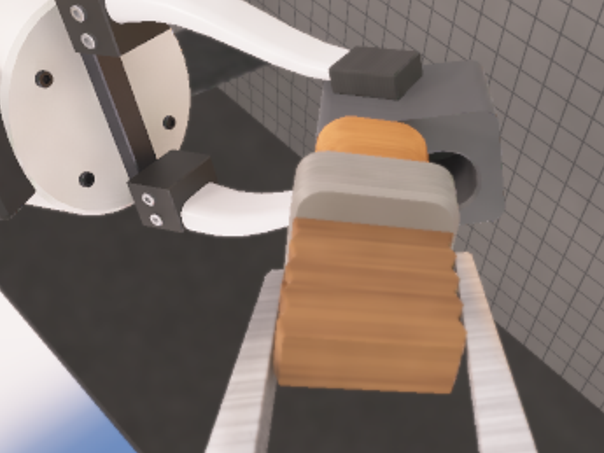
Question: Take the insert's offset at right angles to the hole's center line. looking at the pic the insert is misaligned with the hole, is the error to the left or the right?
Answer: to the left
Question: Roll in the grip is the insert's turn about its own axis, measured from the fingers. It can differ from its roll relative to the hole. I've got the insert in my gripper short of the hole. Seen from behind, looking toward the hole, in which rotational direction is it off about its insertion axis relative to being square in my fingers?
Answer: Clockwise
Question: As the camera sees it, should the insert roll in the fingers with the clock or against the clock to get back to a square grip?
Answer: against the clock
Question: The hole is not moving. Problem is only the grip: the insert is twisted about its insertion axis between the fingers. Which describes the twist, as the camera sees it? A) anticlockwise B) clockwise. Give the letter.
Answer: B
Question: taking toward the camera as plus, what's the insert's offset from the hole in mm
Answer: +15 mm
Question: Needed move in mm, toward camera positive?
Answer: -15 mm
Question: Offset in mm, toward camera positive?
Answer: 15 mm
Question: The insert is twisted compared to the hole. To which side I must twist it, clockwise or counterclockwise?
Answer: Counterclockwise
